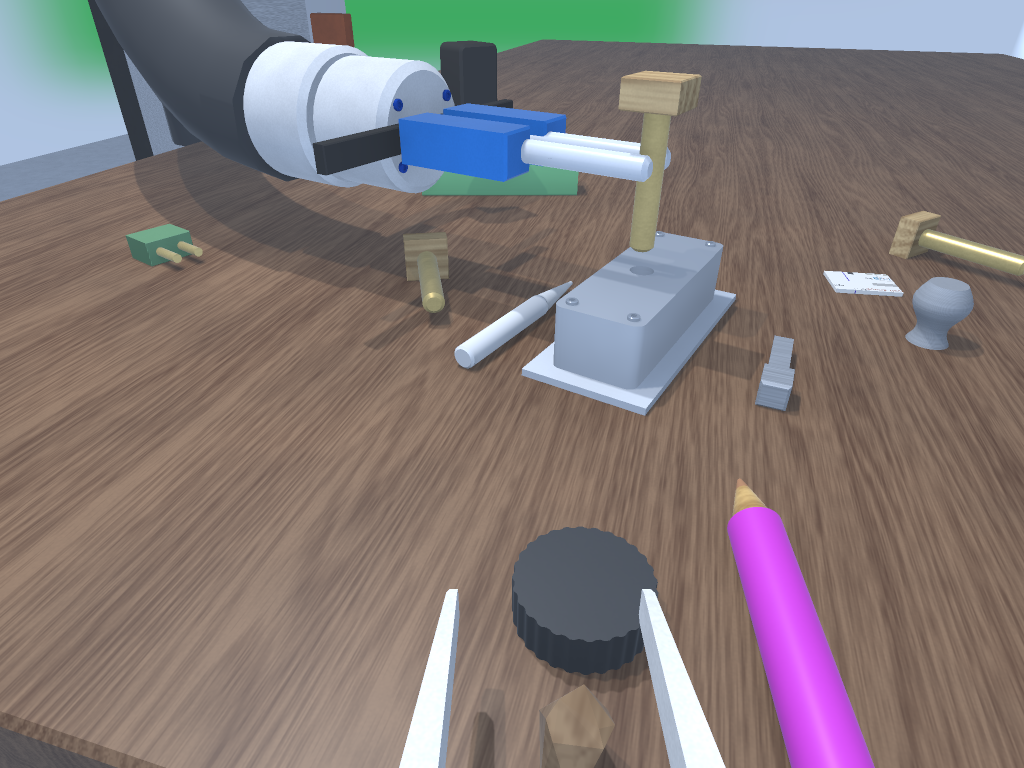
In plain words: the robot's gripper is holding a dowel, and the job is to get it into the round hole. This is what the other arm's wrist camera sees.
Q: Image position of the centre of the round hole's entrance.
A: (641, 270)
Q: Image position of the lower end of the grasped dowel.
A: (641, 249)
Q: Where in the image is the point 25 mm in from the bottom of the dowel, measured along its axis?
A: (648, 187)
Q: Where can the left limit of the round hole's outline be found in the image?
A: (629, 269)
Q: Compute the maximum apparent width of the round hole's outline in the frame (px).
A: 25
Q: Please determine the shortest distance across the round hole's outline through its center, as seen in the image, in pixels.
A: 9
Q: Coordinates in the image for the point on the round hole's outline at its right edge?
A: (654, 271)
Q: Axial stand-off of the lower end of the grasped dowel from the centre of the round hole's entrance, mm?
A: 10 mm
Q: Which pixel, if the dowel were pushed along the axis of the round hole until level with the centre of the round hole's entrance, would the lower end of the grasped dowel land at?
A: (638, 272)
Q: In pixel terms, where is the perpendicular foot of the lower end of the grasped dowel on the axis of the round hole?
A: (644, 247)
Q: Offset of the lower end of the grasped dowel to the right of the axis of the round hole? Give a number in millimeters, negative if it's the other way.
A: -1
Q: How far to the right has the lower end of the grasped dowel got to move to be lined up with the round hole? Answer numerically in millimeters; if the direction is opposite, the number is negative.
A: +1
